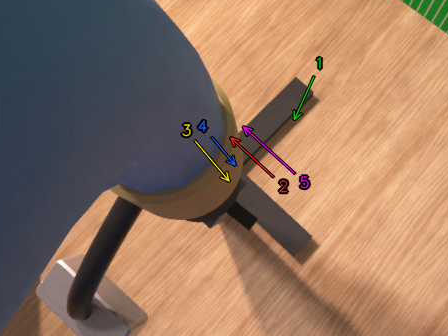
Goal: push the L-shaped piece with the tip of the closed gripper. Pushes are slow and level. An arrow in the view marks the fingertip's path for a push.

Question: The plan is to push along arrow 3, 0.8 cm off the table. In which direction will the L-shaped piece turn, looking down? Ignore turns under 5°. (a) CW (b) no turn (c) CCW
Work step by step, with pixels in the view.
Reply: The push goes from (195, 140) to (228, 180).
In the view, it goes mostly down.
The center of mass is at (262, 163).
The push's line passes left of the center of mass.
Pushing down, left of the center of mass, turns it counterclockwise.
Answer: c
